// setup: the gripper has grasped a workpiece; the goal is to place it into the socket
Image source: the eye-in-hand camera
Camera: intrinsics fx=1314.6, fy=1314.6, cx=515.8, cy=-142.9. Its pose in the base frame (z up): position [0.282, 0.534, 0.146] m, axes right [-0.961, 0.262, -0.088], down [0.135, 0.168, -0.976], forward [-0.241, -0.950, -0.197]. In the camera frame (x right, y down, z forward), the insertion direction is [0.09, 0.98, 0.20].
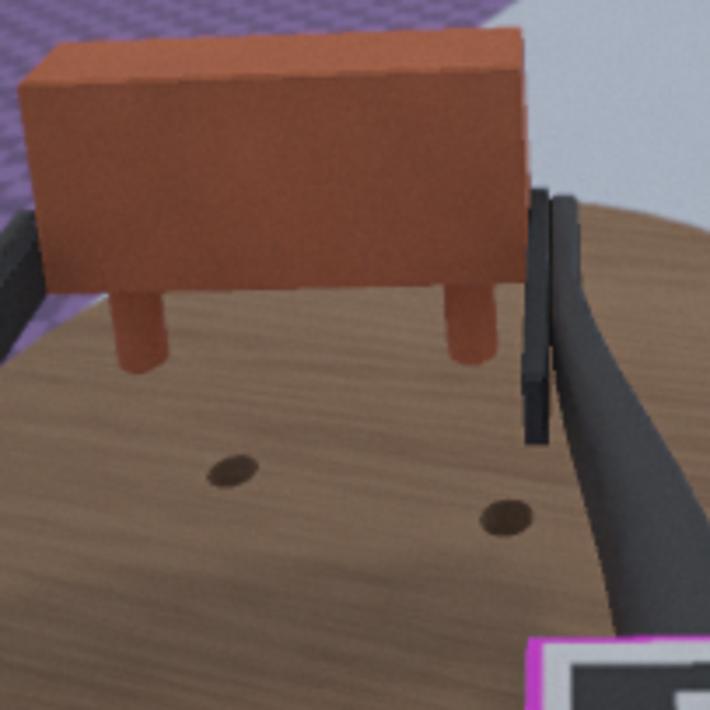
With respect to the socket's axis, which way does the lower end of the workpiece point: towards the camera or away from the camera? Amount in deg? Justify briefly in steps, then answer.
If it were straight, the workpiece would be seen about 59° from end-on
It's seen about 56° from end-on
Its back end leans 59 - 56 = 3° towards the camera, so its lower end points away from the camera
Answer: Away, 3 deg

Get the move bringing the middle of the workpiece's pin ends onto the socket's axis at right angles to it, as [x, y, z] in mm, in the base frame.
[-4.9, -7.7, 0.0]

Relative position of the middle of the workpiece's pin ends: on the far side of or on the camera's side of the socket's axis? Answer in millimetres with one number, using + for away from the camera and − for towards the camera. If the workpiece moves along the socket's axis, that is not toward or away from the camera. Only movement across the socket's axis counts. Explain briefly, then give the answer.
Lower end at (307, 357), socket at (364, 493)
Gap along the axis ≈ 24.4 mm
Pushed straight in, it lands at (332, 545)
Its miss has a component of 44.2 px towards the camera
Scale that way ≈ 5.53 px/mm
Offset = 44.2 / 5.53 = 8.0 mm
Answer: -8.0

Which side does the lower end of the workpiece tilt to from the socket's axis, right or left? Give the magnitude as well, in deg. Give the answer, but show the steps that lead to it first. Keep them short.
Lower end at (307, 357)
30 mm back along its center line: (283, 113)
If it were straight, that would be at (274, 109)
The difference has a component of 8.2 px right
At about 9.41 px/mm, that's 8.2 / 9.41 = 0.9 mm
Its back end leans asin(0.9 / 30) = 2° that way, so its lower end points left
Answer: Left, 2 deg

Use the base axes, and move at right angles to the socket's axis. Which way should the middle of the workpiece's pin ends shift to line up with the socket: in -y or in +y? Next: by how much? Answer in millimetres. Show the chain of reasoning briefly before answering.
Move right ≈ 4.5 mm, along [-1.00, 0.06, 0.00]
Move away from the camera ≈ 8.0 mm, along [-0.06, -1.00, 0.00]
y: 4.5 × 0.06 + 8.0 × -1.0 = -7.7 mm
Answer: -y, 7.7 mm

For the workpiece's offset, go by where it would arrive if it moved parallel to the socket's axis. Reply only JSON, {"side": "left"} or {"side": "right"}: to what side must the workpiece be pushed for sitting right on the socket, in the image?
{"side": "right"}

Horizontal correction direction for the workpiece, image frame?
right

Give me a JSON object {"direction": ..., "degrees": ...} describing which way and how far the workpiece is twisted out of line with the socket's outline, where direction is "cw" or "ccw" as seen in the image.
{"direction": "ccw", "degrees": 18}

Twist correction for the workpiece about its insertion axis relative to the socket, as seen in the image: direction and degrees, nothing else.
clockwise 18°

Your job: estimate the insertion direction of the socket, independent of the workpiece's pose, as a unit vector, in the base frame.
[0.00, 0.00, -1.00]

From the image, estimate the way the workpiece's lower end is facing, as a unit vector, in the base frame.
[0.03, -0.05, -1.00]
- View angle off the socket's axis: 54 deg
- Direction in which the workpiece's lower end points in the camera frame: [0.05, 0.97, 0.24]
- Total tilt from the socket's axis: 3 deg
